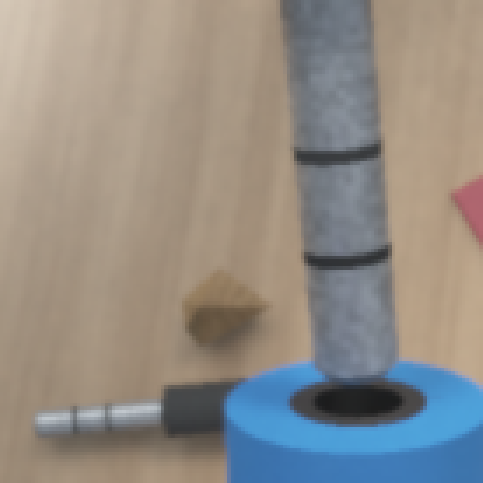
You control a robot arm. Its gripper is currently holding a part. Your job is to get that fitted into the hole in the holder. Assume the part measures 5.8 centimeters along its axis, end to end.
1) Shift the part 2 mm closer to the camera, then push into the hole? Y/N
No. That move goes the wrong way. Tilt the part's back end 4° right, pivoting on its leading end. Shift the part 2 mm farther from the camera. Then guide it straight in.
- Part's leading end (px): (357, 373)
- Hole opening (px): (358, 401)
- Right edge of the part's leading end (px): (387, 371)
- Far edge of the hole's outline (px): (358, 385)
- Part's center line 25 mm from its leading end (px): (328, 34)
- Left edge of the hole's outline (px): (312, 401)
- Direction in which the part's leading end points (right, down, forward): [0.08, 0.96, 0.27]
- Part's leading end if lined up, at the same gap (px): (358, 365)
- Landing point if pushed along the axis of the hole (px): (358, 409)
